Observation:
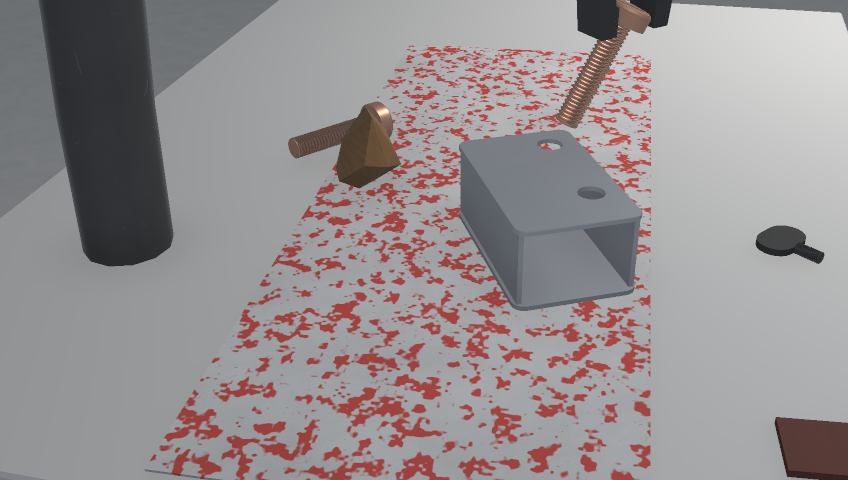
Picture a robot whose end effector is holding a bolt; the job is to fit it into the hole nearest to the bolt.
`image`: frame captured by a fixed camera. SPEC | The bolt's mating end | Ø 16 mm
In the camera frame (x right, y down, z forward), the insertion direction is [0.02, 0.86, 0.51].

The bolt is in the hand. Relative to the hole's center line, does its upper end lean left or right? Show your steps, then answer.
Tip at (565, 122)
50 mm back along its center line: (604, 51)
If it were straight, that would be at (570, 46)
The difference has a component of 34.8 px right
At about 1.66 px/mm, that's 34.8 / 1.66 = 21.0 mm
Its upper end leans asin(21.0 / 50) = 25° that way, so its tip points left
Answer: Right
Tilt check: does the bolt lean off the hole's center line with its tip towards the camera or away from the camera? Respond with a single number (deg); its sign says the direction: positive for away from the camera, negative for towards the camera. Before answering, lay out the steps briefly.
If it were straight, the bolt would be seen about 67° from end-on
It's seen about 77° from end-on
Its upper end leans 77 - 67 = 10° away from the camera, so its tip points towards the camera
Answer: -10
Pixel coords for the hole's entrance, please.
(549, 144)
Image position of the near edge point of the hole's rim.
(549, 149)
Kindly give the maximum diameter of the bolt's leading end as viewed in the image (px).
23
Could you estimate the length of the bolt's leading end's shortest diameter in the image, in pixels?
5
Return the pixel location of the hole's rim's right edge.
(562, 144)
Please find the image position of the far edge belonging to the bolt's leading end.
(565, 119)
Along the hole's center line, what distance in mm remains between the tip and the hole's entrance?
16.7 mm
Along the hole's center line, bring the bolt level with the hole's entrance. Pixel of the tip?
(564, 146)
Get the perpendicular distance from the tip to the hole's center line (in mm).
9.7
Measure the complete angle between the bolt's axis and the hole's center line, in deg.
26
